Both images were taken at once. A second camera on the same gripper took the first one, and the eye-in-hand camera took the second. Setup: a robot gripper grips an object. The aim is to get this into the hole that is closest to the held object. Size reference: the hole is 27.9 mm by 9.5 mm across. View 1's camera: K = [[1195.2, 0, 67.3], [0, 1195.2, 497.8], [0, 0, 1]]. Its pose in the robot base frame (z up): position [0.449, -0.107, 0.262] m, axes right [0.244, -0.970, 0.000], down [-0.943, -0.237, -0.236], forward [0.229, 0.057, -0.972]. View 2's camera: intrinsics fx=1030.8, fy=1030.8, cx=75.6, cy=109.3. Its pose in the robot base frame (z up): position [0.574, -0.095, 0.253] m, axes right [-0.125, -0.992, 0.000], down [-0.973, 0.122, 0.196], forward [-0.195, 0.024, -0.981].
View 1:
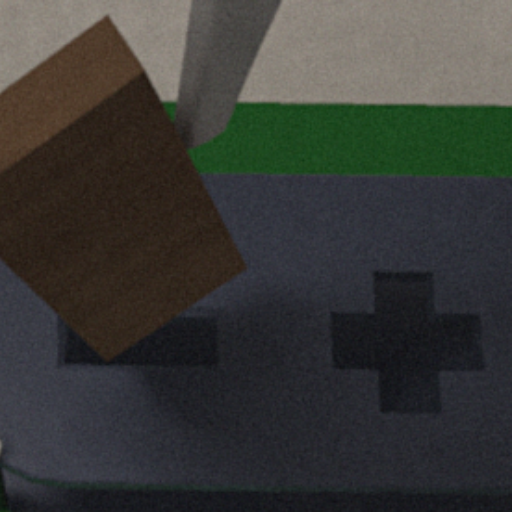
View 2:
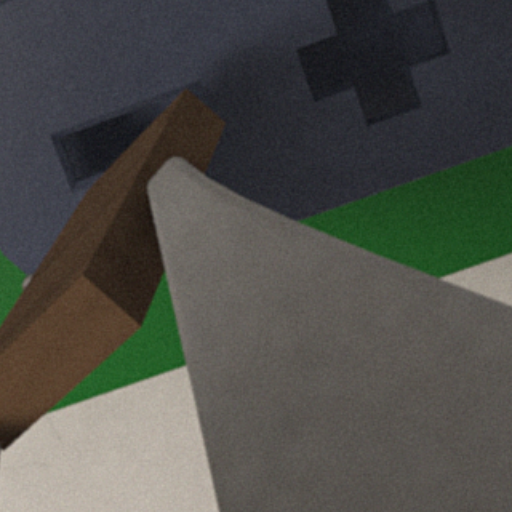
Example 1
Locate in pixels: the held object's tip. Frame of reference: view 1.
(163, 294)
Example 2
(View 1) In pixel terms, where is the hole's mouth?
(142, 337)
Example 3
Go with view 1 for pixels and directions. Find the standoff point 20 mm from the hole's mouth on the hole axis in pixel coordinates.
(150, 293)
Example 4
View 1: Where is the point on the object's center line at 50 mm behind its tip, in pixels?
(65, 163)
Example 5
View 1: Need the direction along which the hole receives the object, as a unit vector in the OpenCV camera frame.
[0.00, 0.24, 0.97]
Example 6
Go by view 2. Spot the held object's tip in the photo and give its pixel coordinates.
(154, 157)
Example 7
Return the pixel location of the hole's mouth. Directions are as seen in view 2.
(136, 137)
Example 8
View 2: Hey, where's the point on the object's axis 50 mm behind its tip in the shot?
(73, 308)
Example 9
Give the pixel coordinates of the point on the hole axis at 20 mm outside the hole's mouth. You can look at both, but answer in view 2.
(142, 162)
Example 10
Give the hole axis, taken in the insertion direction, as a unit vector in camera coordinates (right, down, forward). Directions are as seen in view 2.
[0.00, -0.20, 0.98]
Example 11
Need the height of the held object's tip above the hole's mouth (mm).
20 mm
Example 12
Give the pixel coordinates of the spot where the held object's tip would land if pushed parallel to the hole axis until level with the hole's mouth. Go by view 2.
(146, 133)
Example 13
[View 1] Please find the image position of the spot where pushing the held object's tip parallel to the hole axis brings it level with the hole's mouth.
(154, 337)
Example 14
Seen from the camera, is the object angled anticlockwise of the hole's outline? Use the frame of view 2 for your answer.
Yes
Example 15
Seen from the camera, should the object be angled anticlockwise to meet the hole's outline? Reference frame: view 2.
No
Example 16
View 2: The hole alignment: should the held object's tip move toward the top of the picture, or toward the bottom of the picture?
Down
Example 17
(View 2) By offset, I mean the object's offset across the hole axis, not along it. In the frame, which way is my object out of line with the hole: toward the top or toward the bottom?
top
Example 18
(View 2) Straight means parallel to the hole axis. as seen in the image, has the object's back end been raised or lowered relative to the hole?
it's been lowered.
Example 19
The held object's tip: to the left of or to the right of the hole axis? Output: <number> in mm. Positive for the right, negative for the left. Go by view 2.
2
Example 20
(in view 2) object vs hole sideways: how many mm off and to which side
2 mm, right
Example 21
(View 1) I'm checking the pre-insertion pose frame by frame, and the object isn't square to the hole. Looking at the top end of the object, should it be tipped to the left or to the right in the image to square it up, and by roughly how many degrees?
To the right, about 18°
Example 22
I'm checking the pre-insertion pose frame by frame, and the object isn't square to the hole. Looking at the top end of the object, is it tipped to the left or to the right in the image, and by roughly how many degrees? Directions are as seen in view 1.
To the left, about 18°
